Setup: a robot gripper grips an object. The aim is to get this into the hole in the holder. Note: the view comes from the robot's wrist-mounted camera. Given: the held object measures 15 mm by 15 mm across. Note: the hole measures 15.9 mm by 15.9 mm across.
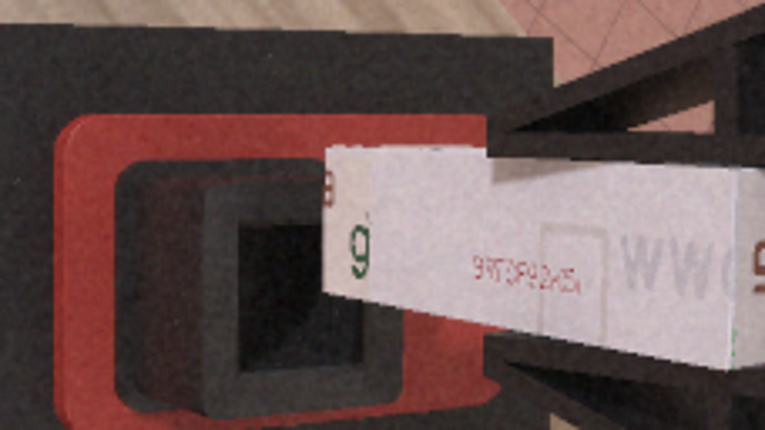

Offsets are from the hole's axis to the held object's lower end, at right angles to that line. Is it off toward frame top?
Yes
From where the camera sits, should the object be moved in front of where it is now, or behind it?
in front
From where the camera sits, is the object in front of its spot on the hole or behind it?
behind
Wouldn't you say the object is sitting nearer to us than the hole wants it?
No
